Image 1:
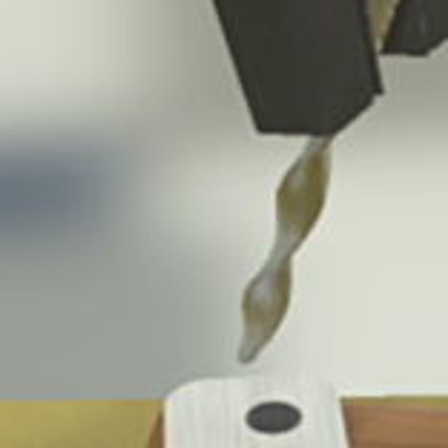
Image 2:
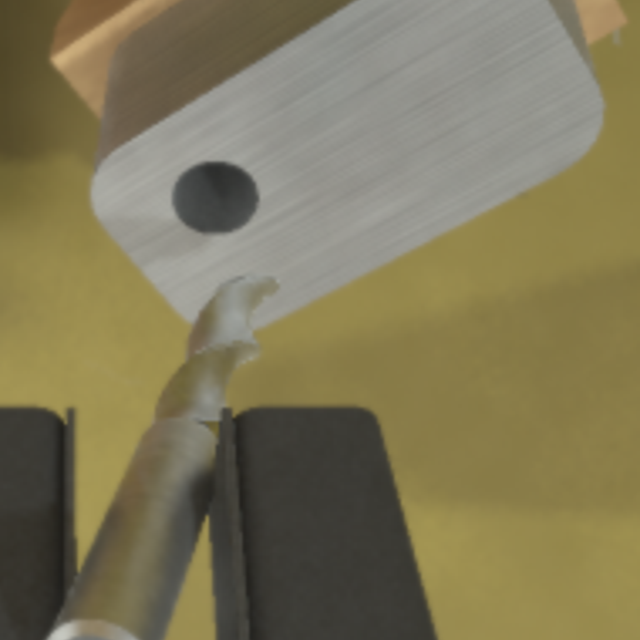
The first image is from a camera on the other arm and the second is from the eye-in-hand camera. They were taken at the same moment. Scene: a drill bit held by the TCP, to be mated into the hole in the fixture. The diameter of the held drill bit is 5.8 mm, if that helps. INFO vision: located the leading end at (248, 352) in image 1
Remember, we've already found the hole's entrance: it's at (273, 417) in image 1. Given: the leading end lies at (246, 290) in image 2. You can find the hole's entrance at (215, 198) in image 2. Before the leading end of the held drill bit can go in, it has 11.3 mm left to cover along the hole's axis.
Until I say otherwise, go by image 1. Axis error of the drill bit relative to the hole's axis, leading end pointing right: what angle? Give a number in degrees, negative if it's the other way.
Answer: -19
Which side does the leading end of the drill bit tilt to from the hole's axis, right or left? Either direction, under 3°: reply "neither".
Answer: left
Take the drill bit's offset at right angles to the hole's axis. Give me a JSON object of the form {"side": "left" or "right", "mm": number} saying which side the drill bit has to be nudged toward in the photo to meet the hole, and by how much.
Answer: {"side": "right", "mm": 3}
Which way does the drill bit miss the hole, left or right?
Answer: left
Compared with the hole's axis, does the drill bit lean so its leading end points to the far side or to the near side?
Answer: far side
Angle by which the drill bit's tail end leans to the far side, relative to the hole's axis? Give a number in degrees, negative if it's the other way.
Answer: -3
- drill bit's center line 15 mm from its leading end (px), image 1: (282, 250)
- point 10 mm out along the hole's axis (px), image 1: (270, 352)
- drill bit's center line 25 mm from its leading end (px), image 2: (199, 407)
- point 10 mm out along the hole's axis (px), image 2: (212, 266)
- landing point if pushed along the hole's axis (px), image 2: (248, 212)
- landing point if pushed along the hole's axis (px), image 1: (252, 426)
